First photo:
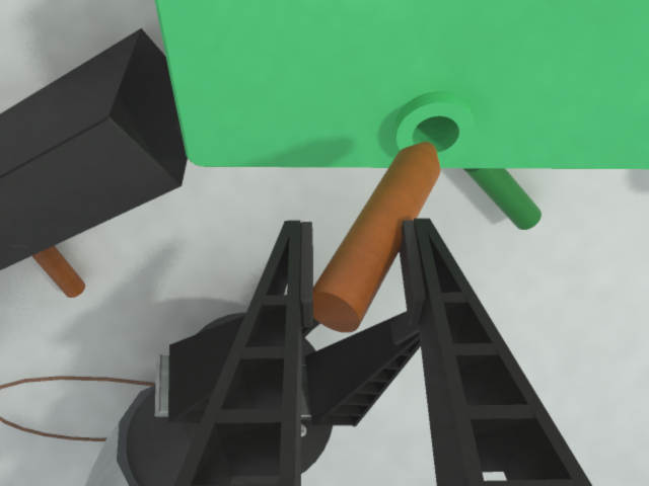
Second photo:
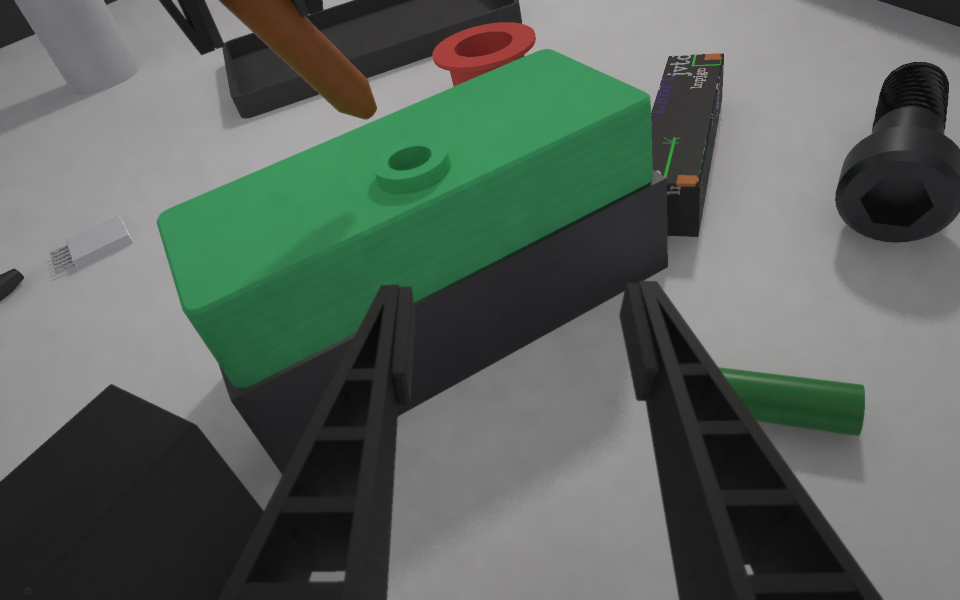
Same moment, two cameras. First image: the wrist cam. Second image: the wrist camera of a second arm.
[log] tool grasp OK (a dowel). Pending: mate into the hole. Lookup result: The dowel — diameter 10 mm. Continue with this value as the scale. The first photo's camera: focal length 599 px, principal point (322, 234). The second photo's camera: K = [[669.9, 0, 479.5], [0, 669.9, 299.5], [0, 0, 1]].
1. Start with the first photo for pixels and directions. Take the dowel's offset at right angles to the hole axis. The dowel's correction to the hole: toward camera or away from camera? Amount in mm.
Away from camera, 7 mm.
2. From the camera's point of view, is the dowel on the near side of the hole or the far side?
The near side.
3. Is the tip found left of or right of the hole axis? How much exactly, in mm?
3 mm left
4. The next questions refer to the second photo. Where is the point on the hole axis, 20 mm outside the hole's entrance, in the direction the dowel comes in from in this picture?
(386, 81)
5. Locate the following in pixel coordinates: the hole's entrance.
(409, 158)
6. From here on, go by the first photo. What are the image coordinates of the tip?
(426, 150)
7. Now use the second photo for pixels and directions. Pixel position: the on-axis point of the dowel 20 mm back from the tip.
(308, 52)
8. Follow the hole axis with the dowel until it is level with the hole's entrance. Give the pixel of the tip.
(384, 156)
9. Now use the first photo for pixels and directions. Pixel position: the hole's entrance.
(435, 135)
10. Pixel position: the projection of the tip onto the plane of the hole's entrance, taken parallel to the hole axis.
(420, 115)
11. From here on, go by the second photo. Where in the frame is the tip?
(370, 112)
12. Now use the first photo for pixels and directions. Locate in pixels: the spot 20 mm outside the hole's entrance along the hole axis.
(448, 193)
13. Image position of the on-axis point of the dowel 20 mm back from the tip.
(393, 207)
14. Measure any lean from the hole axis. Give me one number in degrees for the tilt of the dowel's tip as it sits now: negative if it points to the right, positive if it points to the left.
-25°
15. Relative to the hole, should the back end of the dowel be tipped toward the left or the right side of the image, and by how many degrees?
Toward the right side, 25 degrees
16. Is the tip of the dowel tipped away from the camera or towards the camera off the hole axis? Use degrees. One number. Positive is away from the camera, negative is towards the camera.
10
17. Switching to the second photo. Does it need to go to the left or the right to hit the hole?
right
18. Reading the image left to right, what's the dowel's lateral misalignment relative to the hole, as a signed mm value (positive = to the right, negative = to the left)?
-6 mm
